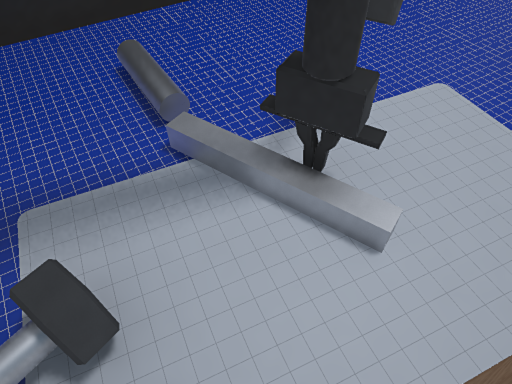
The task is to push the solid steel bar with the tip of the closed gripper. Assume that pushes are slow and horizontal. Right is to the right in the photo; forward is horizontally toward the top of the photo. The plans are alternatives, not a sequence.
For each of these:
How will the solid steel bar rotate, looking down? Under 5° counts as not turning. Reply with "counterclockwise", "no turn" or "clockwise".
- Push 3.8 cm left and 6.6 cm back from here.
clockwise
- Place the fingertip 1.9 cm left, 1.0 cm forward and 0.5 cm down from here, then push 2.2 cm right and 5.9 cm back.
clockwise
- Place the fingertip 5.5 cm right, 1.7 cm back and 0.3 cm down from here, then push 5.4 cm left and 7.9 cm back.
clockwise
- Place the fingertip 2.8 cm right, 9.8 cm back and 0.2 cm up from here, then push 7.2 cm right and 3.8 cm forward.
counterclockwise
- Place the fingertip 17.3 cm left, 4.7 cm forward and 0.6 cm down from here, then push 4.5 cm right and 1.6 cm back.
no turn
